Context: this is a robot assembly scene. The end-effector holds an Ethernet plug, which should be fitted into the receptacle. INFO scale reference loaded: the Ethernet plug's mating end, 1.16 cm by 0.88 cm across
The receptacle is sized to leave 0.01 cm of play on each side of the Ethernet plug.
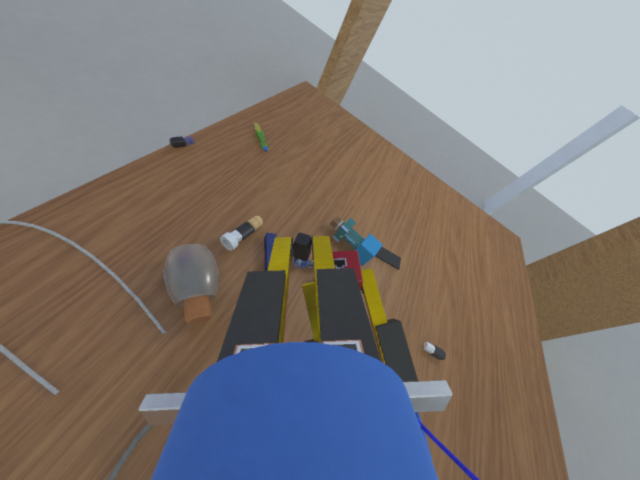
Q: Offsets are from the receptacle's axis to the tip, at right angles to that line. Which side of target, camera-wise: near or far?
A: Near.
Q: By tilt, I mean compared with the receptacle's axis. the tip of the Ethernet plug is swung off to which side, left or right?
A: left
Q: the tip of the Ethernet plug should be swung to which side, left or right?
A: right
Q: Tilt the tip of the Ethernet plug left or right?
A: Right
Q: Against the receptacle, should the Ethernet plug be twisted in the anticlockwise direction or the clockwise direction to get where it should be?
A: anticlockwise
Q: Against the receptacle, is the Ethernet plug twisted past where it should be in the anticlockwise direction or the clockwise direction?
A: clockwise
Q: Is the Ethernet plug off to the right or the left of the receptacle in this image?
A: The left
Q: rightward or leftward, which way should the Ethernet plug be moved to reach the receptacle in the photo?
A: rightward
